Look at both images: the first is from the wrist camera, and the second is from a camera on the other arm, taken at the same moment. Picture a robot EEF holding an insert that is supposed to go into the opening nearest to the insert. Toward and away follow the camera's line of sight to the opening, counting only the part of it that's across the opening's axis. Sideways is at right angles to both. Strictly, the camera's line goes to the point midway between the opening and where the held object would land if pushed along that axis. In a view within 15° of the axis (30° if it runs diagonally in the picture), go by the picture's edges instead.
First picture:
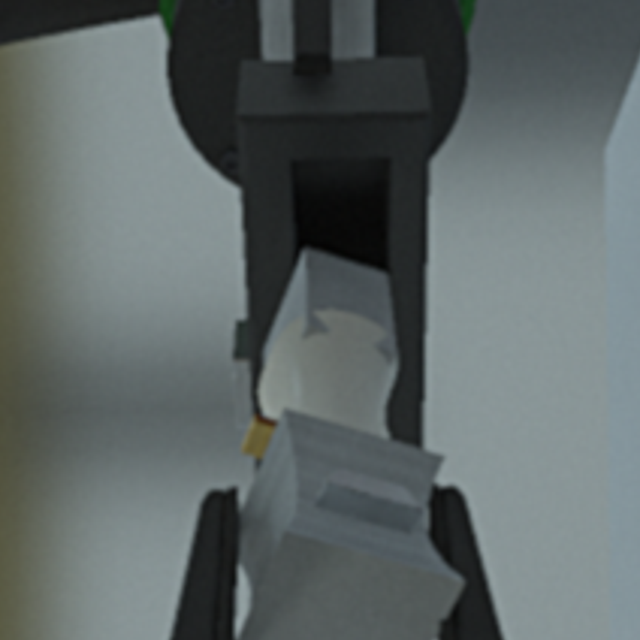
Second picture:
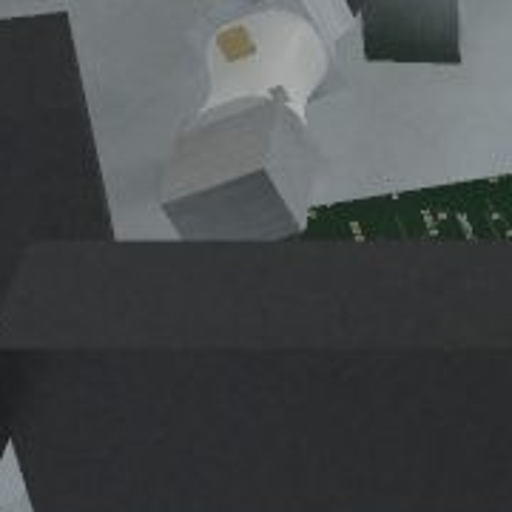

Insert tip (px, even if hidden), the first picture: (324, 310)
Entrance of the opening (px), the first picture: (341, 220)
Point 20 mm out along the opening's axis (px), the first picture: (344, 307)
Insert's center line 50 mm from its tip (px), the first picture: (338, 601)
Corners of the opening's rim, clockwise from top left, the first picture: (291, 161), (390, 159), (389, 276), (295, 278)
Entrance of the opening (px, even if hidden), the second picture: (184, 327)
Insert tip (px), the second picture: (231, 218)
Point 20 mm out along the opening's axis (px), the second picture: (217, 214)
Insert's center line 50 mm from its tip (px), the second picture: (278, 10)
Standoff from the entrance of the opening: 16.3 mm
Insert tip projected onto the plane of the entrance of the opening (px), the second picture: (206, 311)
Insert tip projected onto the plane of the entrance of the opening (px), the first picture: (323, 239)

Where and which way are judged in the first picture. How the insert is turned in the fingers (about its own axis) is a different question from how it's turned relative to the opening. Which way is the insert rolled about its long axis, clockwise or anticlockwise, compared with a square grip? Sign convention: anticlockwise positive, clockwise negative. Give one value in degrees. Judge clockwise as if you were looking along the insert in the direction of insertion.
-21

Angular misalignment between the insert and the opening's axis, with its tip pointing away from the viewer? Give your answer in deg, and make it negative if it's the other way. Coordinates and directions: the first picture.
2

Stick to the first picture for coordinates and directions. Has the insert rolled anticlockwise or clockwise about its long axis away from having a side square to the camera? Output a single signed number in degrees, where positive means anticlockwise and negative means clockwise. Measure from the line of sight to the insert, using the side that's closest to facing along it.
-23

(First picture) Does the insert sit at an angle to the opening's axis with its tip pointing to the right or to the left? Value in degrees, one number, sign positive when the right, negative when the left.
-1

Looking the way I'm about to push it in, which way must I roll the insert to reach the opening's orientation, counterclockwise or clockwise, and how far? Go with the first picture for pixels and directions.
Counterclockwise, 21°.

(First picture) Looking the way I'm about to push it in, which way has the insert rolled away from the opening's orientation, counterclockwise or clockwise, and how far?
Clockwise, 21°.

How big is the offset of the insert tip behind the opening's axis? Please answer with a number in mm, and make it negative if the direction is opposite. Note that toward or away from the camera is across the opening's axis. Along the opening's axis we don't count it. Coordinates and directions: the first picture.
2.4

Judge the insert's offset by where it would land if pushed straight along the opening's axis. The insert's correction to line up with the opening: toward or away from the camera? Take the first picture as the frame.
Toward

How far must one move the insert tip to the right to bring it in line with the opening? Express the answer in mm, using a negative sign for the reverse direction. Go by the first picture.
2.1
